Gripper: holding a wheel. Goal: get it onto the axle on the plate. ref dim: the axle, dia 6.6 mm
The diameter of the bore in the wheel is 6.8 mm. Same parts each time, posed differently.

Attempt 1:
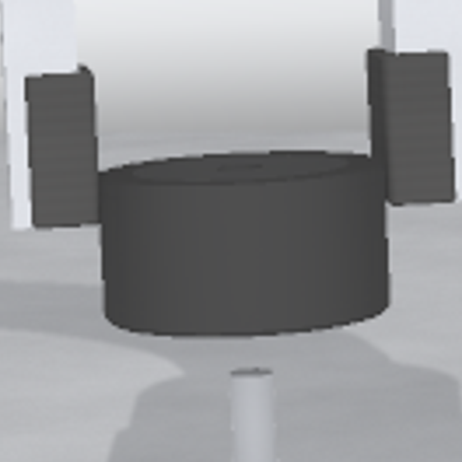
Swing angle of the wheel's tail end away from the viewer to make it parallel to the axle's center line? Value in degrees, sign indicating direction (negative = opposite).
0.0
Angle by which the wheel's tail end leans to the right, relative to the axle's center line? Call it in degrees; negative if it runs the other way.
0.0
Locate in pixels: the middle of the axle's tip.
(250, 372)

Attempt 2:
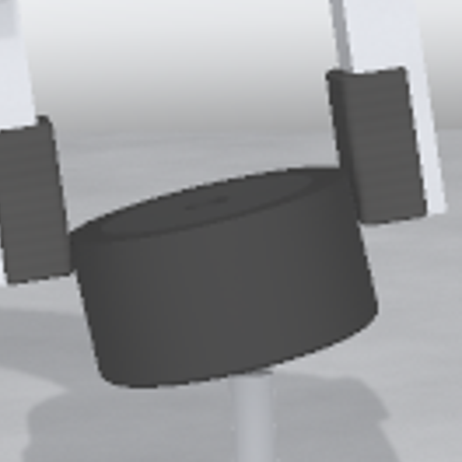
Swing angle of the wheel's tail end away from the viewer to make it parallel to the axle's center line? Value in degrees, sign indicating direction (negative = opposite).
1.2
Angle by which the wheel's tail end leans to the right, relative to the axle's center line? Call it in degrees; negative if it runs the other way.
-10.3
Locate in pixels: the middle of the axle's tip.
(250, 372)

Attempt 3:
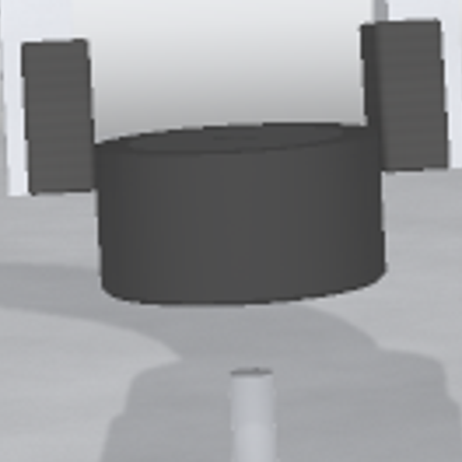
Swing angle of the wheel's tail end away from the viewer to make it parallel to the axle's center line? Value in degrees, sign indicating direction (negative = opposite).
0.1
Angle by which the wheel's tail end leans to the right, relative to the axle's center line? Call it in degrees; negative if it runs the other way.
-0.3
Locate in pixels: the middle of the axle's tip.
(250, 372)

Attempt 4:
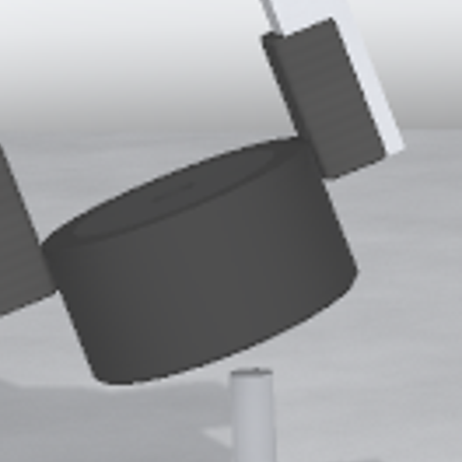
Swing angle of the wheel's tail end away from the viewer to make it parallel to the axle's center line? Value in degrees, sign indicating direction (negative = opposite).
2.4
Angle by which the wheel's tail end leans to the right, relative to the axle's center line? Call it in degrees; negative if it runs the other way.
-18.5
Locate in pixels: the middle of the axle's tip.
(250, 372)

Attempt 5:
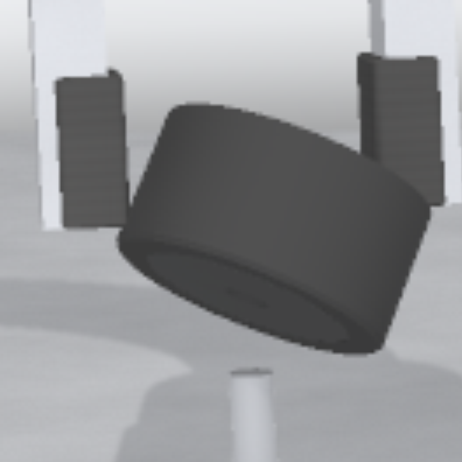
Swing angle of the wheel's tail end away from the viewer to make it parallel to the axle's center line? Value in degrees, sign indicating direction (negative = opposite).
-22.1
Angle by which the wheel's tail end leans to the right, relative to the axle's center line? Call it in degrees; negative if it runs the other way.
23.9
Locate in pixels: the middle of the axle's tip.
(250, 372)

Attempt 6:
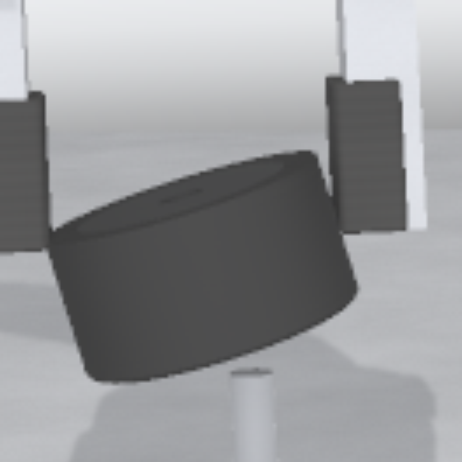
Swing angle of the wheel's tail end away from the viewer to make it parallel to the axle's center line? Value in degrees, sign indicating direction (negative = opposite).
1.0
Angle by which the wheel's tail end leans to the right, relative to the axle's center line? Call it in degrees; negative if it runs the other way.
-14.4
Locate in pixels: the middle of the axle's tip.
(250, 372)

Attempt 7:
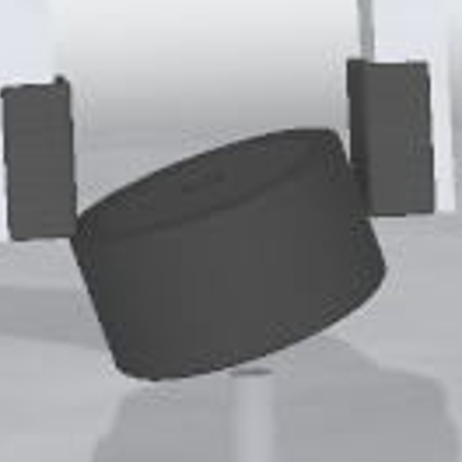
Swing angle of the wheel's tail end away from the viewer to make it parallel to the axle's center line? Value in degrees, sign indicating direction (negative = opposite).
6.5
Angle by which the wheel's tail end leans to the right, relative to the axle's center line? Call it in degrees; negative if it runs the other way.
-16.8
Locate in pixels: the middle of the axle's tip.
(250, 372)

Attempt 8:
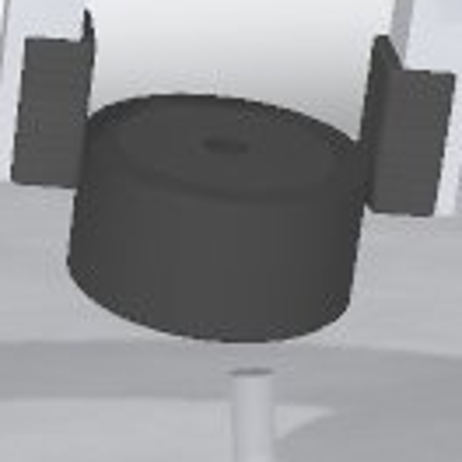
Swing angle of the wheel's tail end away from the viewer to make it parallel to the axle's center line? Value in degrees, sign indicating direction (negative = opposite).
15.6
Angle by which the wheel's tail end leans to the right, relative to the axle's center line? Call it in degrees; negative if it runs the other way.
10.0
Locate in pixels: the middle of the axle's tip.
(250, 372)
